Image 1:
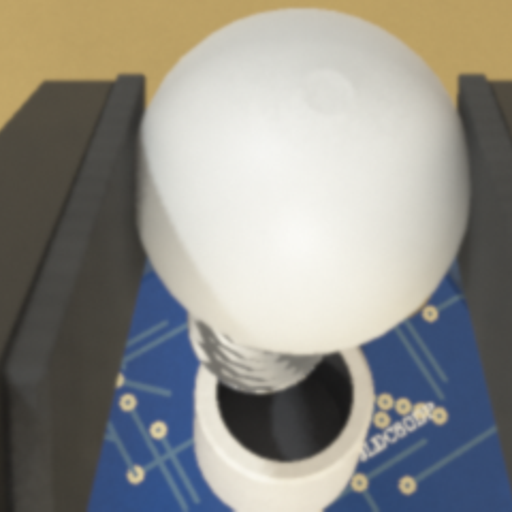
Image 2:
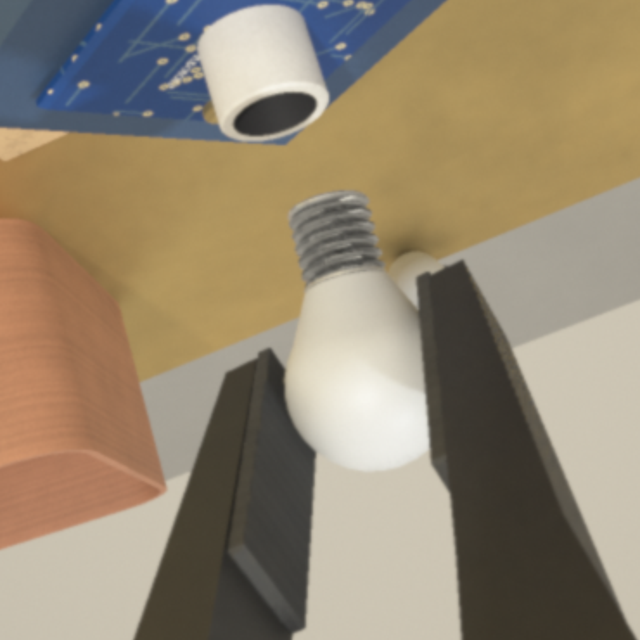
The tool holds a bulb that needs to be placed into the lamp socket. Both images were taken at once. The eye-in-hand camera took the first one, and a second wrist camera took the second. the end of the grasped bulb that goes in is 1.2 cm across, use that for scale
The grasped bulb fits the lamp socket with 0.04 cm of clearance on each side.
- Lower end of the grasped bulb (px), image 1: (257, 325)
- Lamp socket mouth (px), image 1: (285, 391)
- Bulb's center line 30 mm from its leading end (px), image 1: (309, 151)
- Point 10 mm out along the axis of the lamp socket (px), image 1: (291, 353)
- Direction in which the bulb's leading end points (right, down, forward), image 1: [-0.14, 0.62, 0.78]
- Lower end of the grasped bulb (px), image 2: (327, 205)
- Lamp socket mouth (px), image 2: (275, 114)
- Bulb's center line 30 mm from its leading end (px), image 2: (377, 411)
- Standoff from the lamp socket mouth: 16.0 mm
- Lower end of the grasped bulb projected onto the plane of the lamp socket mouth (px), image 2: (295, 106)
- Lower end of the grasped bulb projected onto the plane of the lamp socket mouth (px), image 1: (250, 388)

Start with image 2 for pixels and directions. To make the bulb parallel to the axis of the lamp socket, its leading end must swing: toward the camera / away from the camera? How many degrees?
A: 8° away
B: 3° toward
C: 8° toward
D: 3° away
D

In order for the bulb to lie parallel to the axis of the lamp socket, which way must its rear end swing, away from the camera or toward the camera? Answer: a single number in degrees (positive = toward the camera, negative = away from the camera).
3

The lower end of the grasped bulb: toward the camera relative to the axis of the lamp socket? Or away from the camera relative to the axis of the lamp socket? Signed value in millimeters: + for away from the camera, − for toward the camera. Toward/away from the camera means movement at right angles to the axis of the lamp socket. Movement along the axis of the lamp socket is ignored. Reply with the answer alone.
-0.7

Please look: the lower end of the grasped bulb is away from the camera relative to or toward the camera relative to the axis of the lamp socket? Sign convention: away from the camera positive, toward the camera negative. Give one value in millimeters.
-0.7

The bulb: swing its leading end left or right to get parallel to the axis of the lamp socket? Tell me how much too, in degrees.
Left, 4°

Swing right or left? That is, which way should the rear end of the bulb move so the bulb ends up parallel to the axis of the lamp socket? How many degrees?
Right, 4°

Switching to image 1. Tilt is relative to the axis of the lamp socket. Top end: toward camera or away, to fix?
toward

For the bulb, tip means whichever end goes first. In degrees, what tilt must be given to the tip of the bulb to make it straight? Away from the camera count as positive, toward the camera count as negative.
+2°
